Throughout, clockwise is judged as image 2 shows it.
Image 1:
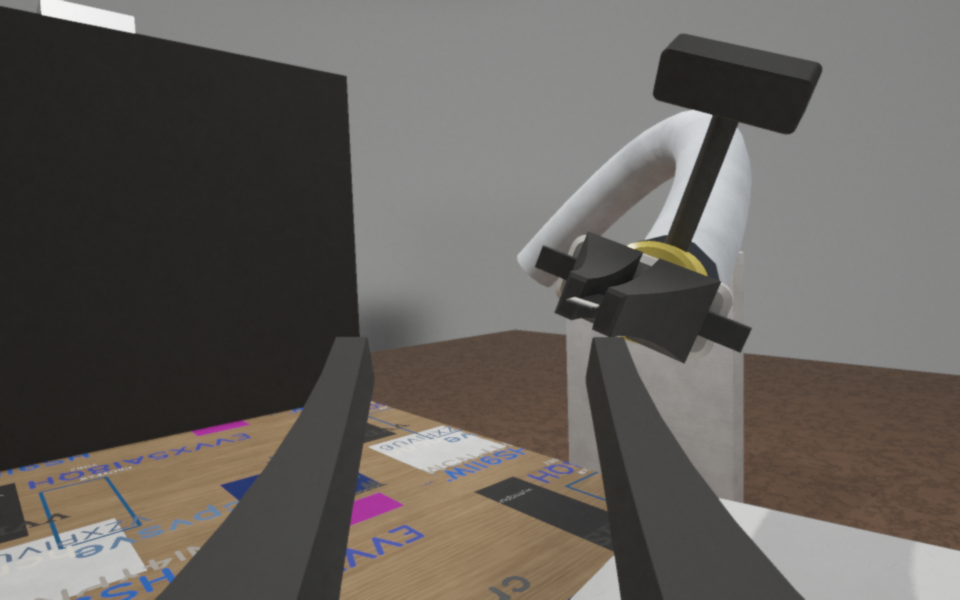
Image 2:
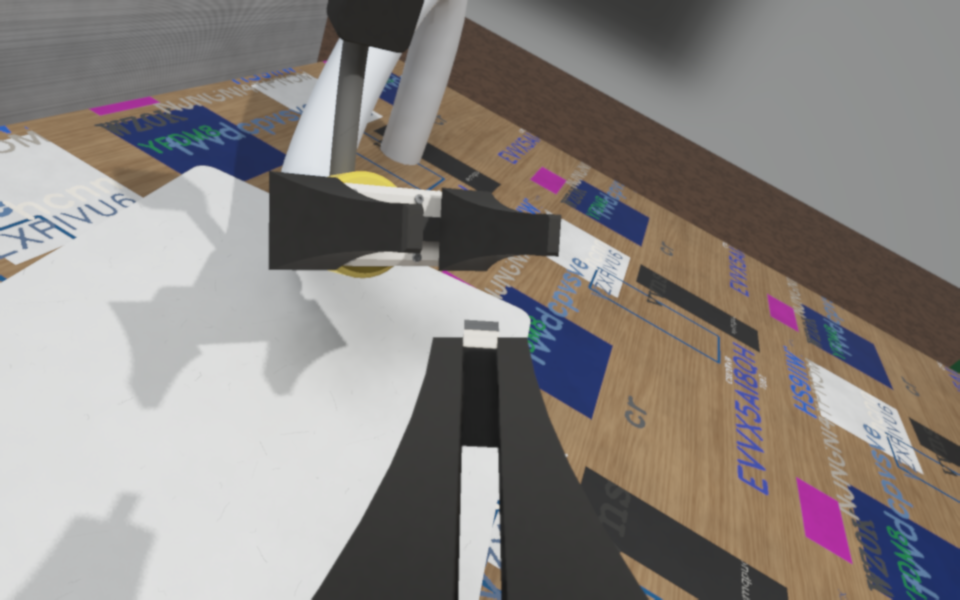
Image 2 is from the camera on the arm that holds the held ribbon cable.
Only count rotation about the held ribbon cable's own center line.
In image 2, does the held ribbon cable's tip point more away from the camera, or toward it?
away
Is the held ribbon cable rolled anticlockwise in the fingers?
no
